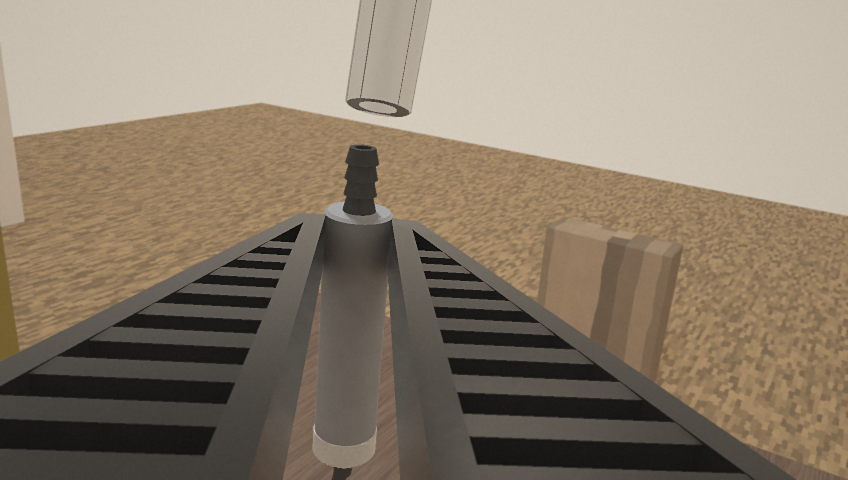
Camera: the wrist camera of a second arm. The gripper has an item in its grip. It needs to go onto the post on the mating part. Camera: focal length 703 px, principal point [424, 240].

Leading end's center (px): [378, 107]
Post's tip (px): [363, 147]
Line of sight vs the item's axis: 76°
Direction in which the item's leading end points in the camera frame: [-0.19, 0.90, 0.40]
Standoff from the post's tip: 8.4 mm
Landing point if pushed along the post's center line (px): [374, 154]
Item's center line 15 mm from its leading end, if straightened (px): [384, 17]
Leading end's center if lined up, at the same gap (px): [366, 101]

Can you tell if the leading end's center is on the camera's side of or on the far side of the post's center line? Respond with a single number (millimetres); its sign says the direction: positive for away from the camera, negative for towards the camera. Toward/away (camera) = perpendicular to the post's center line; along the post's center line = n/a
-5.0

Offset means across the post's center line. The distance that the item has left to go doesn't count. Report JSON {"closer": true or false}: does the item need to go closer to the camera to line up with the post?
{"closer": false}

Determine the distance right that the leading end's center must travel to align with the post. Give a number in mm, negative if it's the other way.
-2.2

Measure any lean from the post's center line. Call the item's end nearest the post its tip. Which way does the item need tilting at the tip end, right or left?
Right

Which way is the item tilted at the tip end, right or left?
Left

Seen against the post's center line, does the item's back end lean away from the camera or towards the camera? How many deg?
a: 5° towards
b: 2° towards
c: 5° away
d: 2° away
a

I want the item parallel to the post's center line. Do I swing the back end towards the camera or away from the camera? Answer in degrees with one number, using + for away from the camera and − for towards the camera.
5
